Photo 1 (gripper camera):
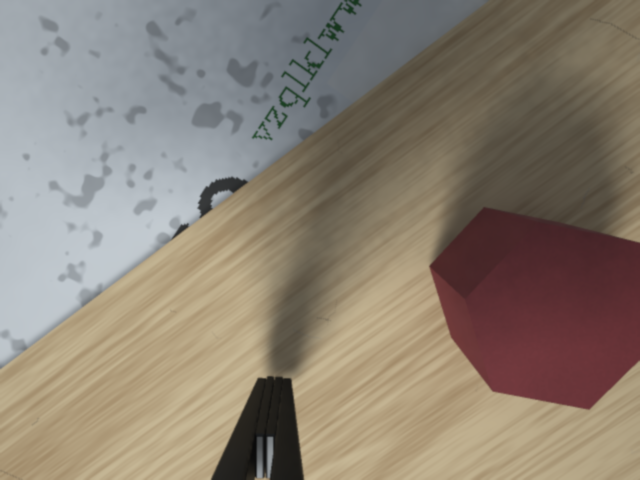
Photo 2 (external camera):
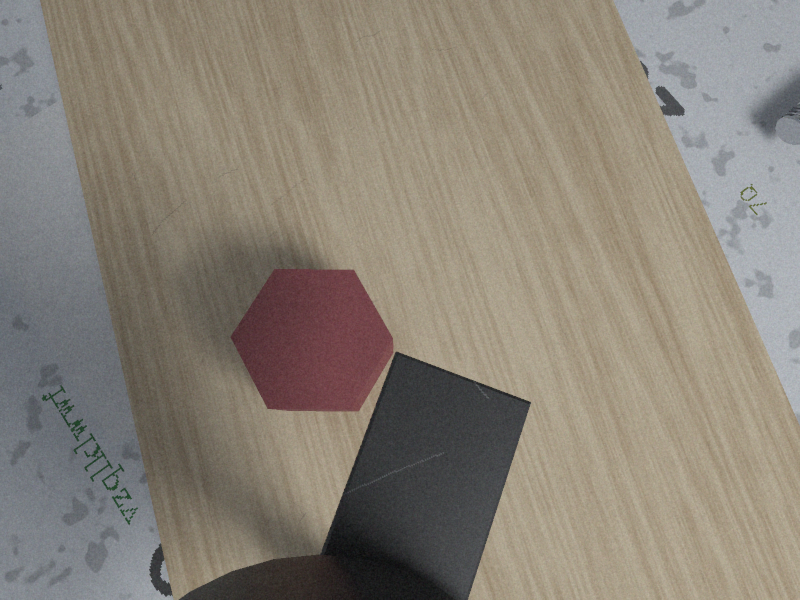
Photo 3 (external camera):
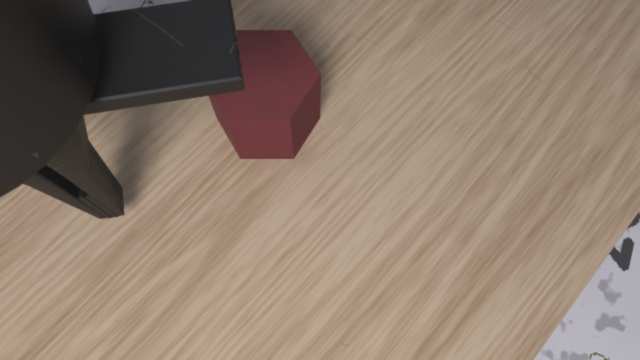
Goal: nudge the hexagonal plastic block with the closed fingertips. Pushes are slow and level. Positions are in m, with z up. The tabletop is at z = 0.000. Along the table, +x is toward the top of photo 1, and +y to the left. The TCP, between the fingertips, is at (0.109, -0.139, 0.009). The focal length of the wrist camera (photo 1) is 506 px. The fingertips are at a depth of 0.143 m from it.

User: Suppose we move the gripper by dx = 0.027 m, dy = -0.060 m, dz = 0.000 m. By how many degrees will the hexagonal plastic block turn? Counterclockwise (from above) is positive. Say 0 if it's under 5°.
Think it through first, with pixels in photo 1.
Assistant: The push goes from (274, 394) to (491, 300).
In photo 1, it goes mostly right.
The center of mass is at (530, 297). Projected to the push's height, it's at (517, 288).
The push's line passes through the center of mass.
Pushing right, through the center of mass, slides it with almost no turn.
Answer: 0

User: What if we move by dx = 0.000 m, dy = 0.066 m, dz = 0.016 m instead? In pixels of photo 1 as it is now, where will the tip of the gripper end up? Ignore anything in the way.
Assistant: (6, 425)

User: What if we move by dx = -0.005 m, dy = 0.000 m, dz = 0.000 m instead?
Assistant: (275, 411)

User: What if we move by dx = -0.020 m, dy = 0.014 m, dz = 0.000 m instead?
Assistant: (227, 460)

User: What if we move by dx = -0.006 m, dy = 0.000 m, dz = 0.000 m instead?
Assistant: (275, 413)
